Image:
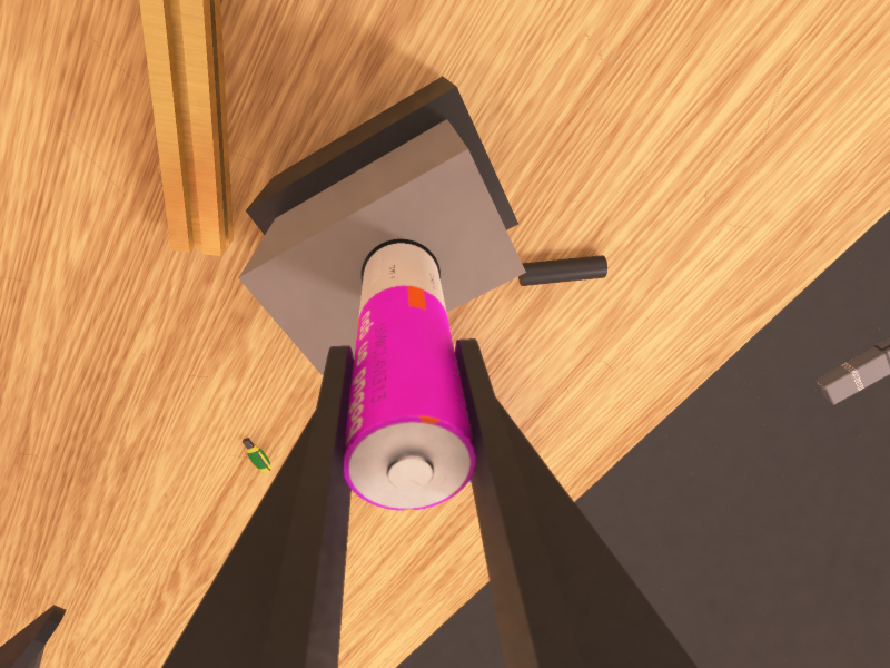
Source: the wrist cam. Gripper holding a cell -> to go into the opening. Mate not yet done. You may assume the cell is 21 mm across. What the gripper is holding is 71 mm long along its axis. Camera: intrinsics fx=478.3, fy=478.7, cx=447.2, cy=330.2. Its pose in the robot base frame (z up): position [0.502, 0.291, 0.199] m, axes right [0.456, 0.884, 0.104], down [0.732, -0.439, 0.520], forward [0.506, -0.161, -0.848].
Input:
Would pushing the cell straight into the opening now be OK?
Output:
Yes. It's lined up and straight, so push it straight in.
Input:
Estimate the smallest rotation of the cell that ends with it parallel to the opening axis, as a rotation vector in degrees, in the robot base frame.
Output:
[0, 0, 0]
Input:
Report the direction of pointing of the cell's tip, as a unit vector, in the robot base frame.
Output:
[0.00, 0.00, -1.00]
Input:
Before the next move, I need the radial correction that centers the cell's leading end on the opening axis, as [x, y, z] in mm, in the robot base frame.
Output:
[-0.1, 0.0, 0.0]
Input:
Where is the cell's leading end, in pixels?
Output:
(401, 278)
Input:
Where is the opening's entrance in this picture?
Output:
(401, 276)
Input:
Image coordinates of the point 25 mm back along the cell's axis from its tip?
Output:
(403, 323)
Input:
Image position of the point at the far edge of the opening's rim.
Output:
(402, 311)
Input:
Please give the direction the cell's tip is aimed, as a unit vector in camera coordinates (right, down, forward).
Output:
[-0.10, -0.52, 0.85]
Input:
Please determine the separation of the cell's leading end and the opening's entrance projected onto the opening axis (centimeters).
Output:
0.08
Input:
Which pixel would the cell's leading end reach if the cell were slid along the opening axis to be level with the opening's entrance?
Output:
(401, 277)
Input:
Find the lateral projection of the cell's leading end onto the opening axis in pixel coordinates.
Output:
(401, 277)
